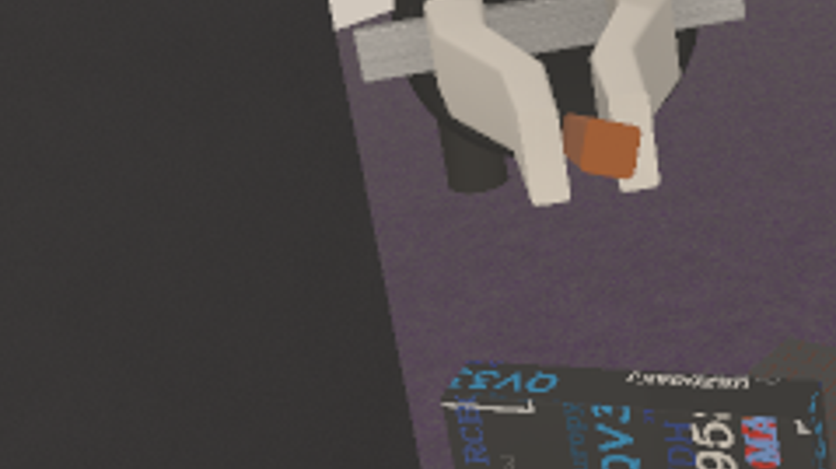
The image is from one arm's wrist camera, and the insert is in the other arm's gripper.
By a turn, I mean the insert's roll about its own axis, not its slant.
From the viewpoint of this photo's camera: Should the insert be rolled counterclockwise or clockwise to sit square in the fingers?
Counterclockwise
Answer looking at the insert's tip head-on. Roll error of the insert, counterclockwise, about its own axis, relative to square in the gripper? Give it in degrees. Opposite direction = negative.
-19
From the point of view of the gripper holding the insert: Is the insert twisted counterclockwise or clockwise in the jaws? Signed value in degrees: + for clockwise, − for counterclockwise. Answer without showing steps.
-19
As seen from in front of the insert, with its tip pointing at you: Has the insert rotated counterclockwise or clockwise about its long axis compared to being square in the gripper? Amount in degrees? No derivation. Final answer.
Clockwise, 19°
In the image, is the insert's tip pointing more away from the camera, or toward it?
Toward
